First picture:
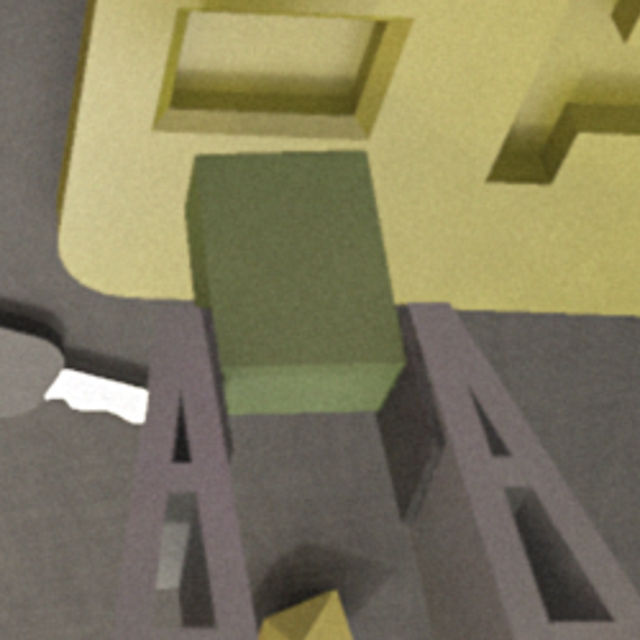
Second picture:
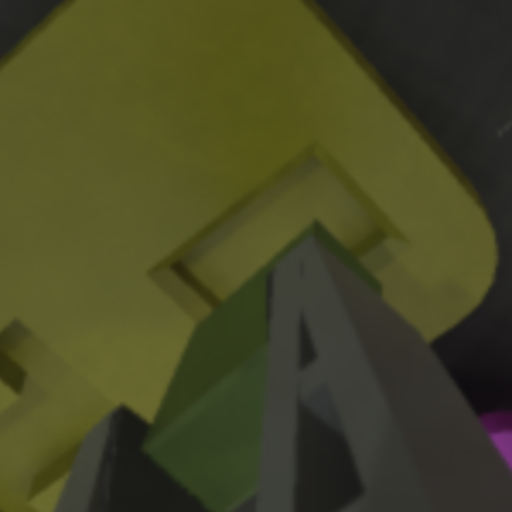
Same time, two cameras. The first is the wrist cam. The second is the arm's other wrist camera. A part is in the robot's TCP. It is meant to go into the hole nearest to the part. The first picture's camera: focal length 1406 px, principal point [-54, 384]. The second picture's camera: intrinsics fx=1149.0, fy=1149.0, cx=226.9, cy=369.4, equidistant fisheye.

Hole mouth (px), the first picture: [277, 77]
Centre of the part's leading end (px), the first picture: [271, 174]
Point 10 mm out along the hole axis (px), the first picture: [290, 134]
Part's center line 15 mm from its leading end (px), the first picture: [288, 289]
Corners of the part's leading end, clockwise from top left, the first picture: [199, 153], [357, 149], [340, 194], [190, 198]
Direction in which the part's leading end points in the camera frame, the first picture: [-0.01, -0.89, 0.46]
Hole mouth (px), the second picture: [278, 259]
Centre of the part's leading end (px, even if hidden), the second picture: [287, 303]
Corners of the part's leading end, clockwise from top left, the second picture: [205, 324], [317, 225], [372, 281], [259, 376]
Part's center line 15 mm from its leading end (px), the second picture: [269, 366]
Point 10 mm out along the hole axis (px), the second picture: [280, 303]
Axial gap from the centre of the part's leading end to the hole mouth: 14.8 mm
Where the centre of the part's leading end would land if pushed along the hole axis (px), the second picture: [284, 237]
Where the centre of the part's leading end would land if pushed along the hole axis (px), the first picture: [253, 88]
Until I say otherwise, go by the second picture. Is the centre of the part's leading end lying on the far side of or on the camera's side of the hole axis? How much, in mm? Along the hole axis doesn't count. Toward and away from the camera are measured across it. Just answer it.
2.9 mm to the camera's side
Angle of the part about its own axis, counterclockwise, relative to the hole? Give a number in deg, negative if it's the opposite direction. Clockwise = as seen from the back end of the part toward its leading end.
5
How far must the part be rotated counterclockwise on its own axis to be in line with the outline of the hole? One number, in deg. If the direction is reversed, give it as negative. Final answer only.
-5
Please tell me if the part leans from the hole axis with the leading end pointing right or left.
Right
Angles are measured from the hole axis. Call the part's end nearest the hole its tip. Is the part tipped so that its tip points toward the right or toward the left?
Its tip points toward the right.
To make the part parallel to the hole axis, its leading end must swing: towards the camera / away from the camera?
Towards
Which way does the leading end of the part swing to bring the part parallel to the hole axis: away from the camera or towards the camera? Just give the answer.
Towards
